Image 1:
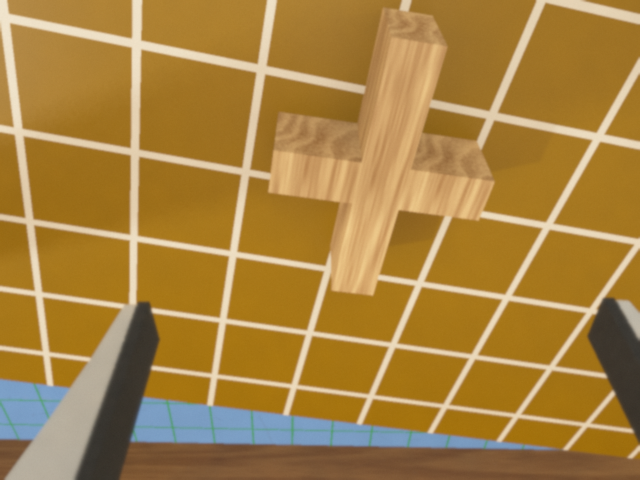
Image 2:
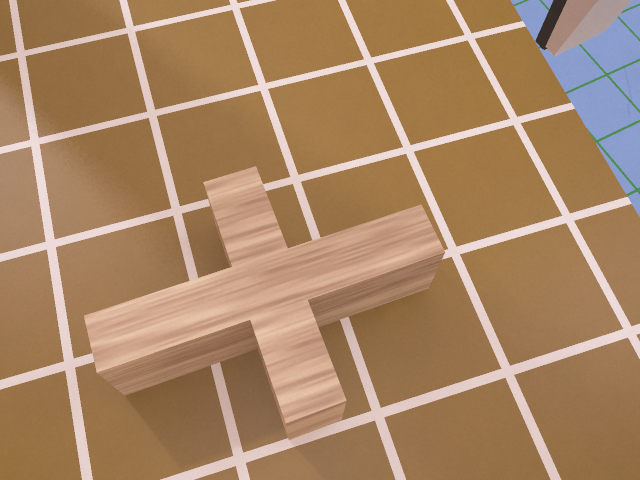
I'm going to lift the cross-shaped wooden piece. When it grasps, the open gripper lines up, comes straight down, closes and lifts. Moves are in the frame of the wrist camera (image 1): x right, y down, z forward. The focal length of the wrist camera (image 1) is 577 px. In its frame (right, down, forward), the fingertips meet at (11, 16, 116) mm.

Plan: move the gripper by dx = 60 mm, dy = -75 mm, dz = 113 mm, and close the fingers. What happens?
A finger hits the cross-shaped wooden piece on the way in.
